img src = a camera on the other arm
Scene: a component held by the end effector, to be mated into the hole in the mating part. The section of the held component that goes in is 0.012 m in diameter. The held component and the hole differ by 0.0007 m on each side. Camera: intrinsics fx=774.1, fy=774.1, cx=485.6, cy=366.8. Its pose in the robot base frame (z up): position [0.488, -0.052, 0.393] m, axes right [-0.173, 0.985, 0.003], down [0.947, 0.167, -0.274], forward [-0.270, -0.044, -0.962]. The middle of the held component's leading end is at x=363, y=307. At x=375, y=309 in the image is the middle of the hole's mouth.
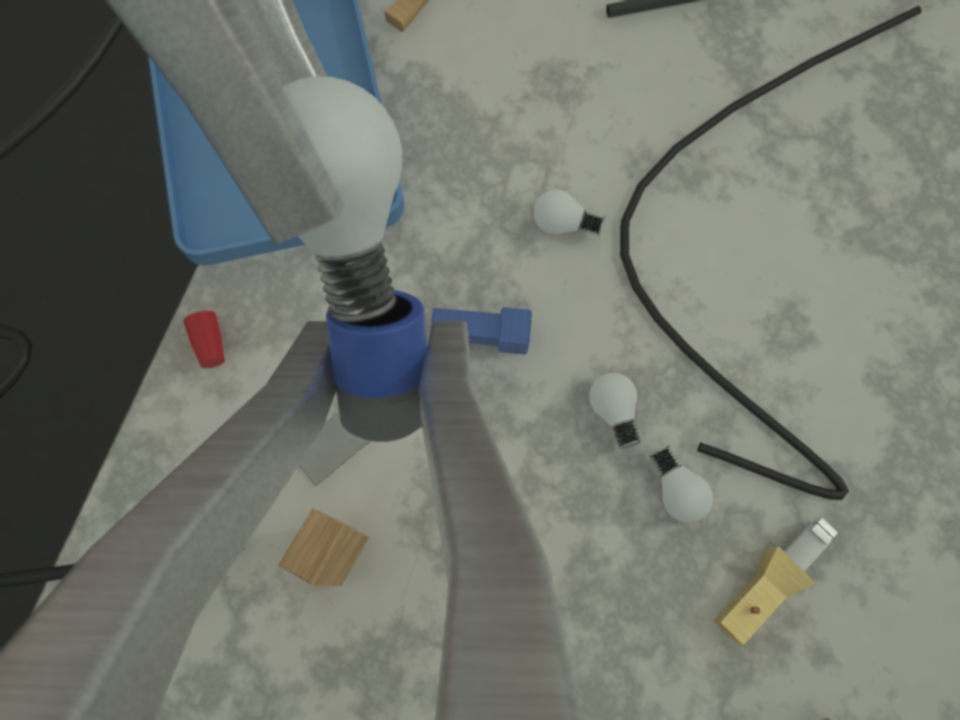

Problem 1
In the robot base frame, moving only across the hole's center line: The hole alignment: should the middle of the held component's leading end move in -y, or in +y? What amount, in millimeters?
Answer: 1.6 mm +y
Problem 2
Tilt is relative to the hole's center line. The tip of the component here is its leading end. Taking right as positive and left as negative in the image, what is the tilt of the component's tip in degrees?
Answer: 6.9°
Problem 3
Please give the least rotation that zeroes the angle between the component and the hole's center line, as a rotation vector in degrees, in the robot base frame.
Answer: [-6, 1, -5]
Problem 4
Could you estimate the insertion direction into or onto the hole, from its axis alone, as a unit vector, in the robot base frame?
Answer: [0.66, 0.13, -0.73]
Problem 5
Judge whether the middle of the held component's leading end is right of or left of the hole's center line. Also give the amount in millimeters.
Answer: 2.0 mm left
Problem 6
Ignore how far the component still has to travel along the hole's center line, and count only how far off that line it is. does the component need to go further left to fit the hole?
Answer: no
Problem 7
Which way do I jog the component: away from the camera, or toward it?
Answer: away
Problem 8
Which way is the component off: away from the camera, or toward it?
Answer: toward
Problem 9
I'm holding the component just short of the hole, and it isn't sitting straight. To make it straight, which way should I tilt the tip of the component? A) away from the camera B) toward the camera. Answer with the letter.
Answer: A
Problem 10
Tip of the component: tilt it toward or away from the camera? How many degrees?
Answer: Away, 3.1°
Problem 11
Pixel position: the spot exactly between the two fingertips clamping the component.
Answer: x=324, y=193
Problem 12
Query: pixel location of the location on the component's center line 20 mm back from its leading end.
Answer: x=336, y=196
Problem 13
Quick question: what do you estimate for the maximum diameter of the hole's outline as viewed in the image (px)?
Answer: 76
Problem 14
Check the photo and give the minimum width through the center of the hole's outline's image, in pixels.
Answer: 34
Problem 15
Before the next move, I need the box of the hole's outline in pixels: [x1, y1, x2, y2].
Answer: [337, 293, 412, 327]
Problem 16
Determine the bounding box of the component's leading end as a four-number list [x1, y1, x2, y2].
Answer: [330, 293, 395, 322]
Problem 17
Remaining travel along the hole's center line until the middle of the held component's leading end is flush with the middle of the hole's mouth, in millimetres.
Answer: 1.1 mm
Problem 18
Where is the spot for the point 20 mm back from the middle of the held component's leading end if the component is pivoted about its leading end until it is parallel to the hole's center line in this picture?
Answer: x=351, y=196
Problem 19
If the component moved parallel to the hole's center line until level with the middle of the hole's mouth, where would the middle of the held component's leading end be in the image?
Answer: x=363, y=312
